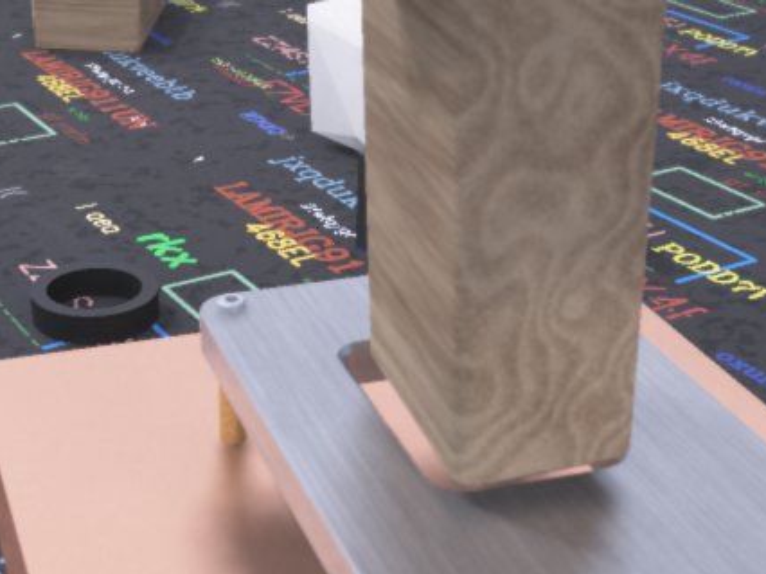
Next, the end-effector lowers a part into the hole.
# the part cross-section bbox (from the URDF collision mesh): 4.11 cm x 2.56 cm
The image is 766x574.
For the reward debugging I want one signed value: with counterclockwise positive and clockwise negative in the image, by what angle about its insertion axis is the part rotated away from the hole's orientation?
-3°

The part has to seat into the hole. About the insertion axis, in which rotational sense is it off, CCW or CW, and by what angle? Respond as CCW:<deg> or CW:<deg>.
CW:3

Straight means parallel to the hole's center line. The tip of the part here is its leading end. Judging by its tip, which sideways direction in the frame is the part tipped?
Right

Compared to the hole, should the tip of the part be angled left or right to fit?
Left.

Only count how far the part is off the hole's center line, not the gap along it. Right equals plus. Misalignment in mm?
2.7 mm

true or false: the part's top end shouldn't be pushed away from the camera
false

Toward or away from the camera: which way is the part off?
Toward the camera

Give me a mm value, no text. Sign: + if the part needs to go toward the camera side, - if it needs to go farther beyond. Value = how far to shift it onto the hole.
-4.8
